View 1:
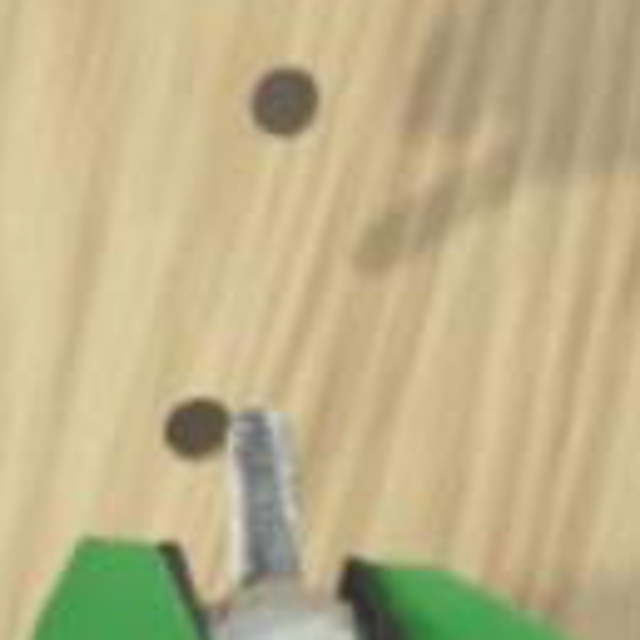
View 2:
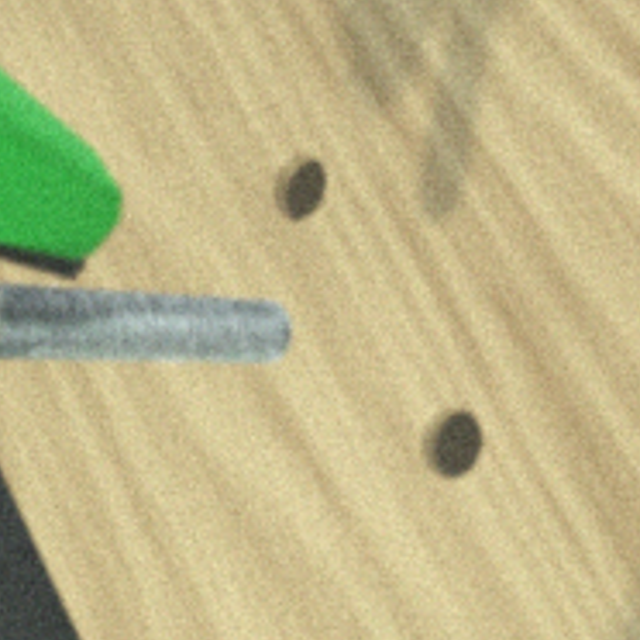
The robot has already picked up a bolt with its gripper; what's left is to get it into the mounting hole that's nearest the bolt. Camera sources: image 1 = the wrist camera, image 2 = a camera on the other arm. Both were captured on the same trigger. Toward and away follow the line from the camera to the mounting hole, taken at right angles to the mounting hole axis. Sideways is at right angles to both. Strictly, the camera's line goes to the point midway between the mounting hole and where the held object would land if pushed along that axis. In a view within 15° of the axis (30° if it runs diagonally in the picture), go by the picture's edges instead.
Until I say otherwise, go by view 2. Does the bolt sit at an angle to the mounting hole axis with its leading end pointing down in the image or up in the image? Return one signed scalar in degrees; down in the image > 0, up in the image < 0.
-9.5

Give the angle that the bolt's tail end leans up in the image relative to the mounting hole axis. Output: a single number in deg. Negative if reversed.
-9.5

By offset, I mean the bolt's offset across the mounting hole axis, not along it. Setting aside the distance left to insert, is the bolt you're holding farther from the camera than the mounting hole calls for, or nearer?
Farther

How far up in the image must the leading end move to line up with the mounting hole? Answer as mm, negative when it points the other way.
-5

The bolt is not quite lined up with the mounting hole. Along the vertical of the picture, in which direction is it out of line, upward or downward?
Upward
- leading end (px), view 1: (259, 431)
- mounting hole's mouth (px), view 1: (198, 430)
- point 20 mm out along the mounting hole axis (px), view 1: (233, 519)
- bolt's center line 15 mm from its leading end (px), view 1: (265, 527)
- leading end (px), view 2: (270, 331)
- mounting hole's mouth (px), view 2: (452, 443)
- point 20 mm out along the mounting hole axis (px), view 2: (309, 408)
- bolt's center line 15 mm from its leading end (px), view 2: (130, 326)
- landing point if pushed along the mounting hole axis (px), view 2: (412, 375)
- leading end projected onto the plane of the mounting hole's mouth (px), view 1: (221, 351)

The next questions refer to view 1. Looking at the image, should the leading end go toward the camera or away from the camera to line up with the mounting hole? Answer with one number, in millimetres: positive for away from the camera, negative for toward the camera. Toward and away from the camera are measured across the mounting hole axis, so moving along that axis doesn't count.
6

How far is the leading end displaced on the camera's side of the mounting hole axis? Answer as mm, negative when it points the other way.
6

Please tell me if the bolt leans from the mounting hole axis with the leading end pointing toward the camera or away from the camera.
toward

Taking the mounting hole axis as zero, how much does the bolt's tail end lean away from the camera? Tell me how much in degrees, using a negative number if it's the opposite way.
2.9
